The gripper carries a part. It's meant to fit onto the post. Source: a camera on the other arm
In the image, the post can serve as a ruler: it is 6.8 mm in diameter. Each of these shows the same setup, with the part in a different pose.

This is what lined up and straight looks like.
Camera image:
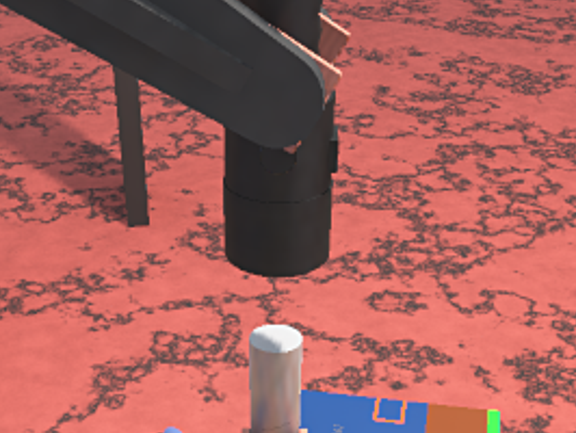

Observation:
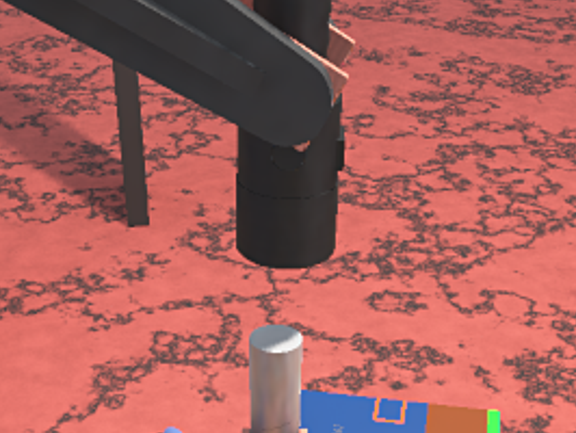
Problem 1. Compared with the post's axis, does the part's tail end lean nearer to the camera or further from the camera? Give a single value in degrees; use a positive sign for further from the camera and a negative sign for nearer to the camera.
1
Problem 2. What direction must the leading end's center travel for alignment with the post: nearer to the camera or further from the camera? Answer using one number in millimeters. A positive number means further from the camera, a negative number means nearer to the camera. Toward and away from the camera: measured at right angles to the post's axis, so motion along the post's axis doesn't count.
-7.2
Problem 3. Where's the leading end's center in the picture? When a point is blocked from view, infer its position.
(285, 247)

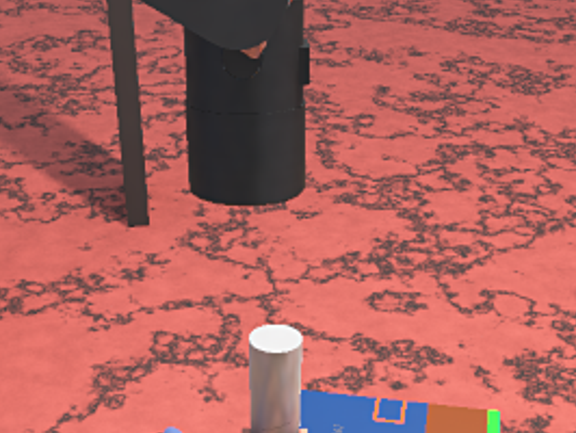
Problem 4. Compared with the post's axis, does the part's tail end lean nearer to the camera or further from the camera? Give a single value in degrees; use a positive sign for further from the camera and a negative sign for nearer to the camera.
8
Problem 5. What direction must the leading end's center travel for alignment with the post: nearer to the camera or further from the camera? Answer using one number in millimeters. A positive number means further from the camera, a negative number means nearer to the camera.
5.6
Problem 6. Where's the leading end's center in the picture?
(247, 189)

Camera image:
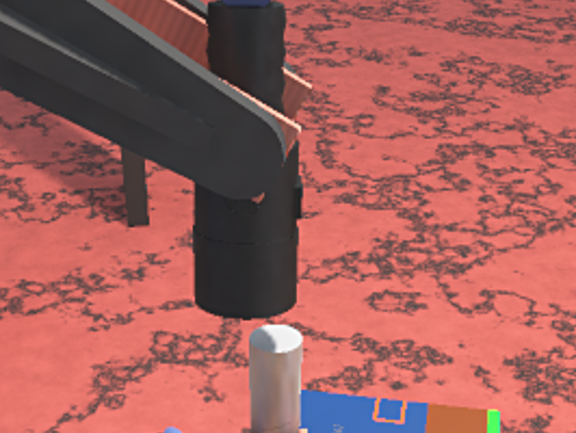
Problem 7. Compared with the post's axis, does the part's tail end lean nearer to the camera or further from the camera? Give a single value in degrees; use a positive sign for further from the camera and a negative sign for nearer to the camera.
9
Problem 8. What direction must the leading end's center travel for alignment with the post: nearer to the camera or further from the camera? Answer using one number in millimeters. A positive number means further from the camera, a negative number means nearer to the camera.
0.4
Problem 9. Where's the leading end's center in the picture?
(245, 301)

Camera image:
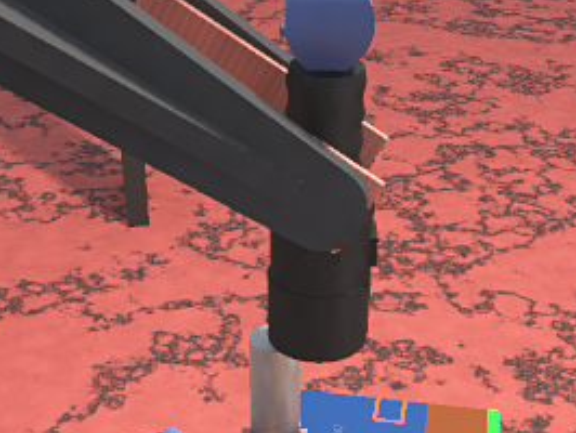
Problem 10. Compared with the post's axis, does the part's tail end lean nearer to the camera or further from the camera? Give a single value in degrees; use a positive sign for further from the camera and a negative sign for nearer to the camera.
0
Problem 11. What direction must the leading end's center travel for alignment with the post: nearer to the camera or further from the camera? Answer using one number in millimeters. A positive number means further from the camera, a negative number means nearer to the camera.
0.4
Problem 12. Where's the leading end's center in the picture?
(317, 337)
